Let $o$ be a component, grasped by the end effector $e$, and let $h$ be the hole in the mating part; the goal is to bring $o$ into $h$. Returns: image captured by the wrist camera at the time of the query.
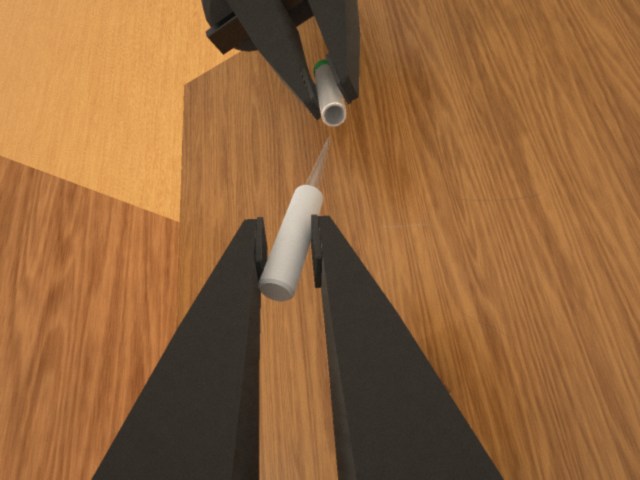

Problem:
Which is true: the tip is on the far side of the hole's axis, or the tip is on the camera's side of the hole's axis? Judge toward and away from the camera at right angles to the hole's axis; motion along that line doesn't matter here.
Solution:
Far side
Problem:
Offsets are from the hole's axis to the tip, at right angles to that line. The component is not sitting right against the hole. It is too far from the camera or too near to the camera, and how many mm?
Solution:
Too far from the camera, by 11.2 mm.
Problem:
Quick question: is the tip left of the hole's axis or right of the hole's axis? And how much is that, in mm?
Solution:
Left, 4.6 mm
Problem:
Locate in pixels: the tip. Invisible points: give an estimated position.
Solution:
[329, 138]
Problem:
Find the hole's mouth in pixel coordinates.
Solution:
[334, 115]
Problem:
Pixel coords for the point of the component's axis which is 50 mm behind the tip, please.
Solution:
[306, 204]
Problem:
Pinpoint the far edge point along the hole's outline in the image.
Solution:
[336, 124]
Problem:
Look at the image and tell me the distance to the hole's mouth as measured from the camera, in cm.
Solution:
17.5 cm
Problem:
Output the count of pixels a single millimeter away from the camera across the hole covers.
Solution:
1.9
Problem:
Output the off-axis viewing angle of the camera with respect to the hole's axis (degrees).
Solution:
28.6°
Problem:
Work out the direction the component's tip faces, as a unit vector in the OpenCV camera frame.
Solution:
[0.21, -0.73, 0.65]
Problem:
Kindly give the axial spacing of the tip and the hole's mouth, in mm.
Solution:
0.4 mm
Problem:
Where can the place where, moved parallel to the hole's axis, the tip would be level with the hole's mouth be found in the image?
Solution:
[329, 137]
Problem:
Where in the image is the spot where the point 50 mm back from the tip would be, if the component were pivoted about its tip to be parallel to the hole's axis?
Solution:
[342, 204]
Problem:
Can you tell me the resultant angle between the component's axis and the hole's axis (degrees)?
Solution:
17.0°
